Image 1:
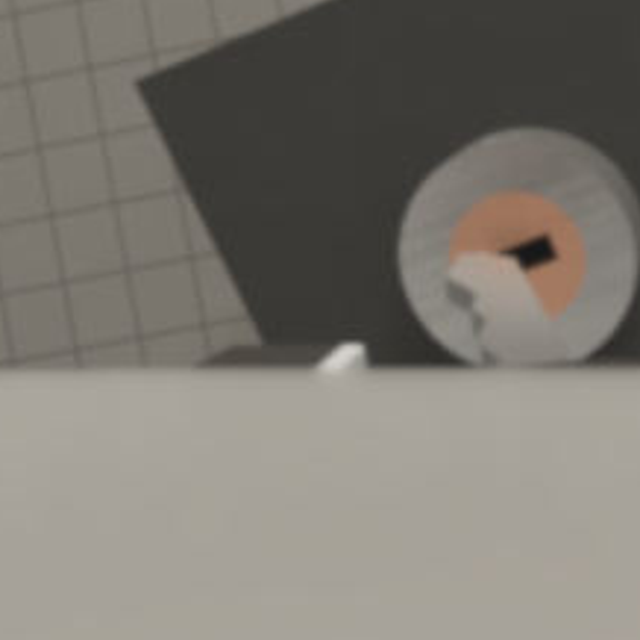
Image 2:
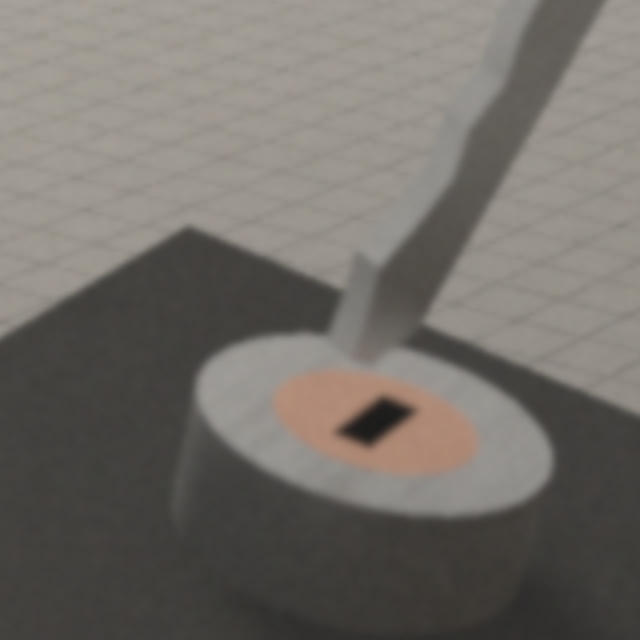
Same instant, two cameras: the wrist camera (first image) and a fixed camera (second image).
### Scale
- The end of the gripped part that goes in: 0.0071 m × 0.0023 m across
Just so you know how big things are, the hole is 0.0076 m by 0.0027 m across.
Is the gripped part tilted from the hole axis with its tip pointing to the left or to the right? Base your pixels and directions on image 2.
left

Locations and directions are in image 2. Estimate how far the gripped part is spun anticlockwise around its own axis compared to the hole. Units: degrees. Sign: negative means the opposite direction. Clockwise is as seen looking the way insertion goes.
-21

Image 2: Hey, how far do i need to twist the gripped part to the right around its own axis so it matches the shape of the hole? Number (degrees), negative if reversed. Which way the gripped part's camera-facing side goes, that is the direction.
21

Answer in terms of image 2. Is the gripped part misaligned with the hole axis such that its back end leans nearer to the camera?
no

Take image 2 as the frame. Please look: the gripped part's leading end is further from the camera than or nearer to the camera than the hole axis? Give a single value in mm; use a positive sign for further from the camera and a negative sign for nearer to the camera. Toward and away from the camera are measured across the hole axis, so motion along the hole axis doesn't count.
-2.0

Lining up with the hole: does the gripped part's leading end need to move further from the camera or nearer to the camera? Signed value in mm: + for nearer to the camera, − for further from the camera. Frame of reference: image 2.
-2.0
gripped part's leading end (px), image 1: [471, 265]
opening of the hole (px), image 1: [517, 259]
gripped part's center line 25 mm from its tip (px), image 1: [513, 352]
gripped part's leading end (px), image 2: [348, 353]
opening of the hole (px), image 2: [376, 422]
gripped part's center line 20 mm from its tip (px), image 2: [507, 73]
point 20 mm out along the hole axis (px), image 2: [445, 133]
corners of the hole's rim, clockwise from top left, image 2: [330, 433], [382, 394], [420, 410], [369, 450]
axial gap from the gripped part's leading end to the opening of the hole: 5.1 mm
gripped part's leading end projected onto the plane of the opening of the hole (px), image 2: [331, 425]
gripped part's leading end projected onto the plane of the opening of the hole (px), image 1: [483, 253]

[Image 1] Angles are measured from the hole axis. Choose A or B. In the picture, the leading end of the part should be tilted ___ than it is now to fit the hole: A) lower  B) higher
A

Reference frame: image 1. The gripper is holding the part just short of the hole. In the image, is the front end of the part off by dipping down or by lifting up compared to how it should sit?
up
